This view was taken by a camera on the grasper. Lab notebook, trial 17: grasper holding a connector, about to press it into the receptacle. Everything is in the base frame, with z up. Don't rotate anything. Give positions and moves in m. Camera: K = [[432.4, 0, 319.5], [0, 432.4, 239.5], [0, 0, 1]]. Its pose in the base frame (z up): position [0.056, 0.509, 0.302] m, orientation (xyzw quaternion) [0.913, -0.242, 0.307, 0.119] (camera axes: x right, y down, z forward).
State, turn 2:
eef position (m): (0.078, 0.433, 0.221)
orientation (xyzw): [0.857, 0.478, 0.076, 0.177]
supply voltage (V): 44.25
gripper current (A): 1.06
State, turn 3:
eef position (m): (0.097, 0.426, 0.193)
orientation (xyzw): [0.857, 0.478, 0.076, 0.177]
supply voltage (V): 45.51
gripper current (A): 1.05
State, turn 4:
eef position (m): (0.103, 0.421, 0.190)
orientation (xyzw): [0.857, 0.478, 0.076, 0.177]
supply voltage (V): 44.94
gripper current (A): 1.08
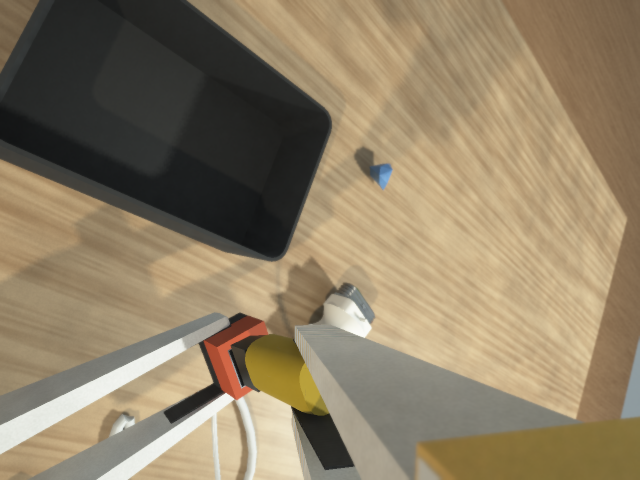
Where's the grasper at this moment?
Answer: (0.103, 0.421, 0.190)

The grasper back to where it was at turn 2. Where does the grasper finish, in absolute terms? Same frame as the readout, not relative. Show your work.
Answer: Now at (0.103, 0.421, 0.190)
Move by (-0.025, 0.012, 0.031)
x: 0.103 - 0.025 = 0.078
y: 0.421 + 0.012 = 0.433
z: 0.190 + 0.031 = 0.221
So: (0.078, 0.433, 0.221)

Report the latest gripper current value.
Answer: 1.08 A
